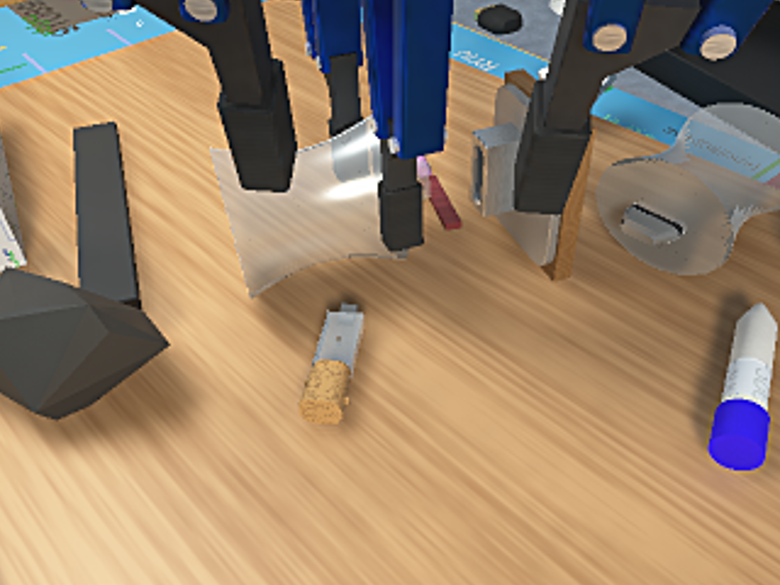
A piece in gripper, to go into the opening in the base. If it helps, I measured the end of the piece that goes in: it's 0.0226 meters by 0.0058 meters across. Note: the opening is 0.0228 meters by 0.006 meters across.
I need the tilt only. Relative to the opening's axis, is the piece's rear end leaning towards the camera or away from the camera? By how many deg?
3° away

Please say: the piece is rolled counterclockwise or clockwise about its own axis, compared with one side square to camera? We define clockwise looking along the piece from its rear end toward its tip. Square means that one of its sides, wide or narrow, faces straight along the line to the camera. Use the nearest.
Clockwise

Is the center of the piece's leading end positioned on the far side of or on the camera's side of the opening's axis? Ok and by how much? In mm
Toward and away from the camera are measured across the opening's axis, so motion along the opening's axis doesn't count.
Unclear from this view: probably between 2.0 mm to the far side and 12.0 mm to the far side. A closer look or another angle would help.

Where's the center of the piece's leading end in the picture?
[428, 179]

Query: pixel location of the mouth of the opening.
[477, 175]

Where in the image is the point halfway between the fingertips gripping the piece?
[375, 206]

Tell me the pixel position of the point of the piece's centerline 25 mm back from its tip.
[364, 194]

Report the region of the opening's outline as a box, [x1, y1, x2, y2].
[473, 147, 482, 202]

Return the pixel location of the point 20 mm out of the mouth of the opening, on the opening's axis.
[428, 187]

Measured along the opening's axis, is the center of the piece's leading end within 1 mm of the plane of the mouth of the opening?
No

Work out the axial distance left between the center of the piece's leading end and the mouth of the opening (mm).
17.5

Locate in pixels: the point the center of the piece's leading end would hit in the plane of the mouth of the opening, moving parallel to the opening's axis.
[470, 169]

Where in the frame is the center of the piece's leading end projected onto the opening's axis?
[434, 185]
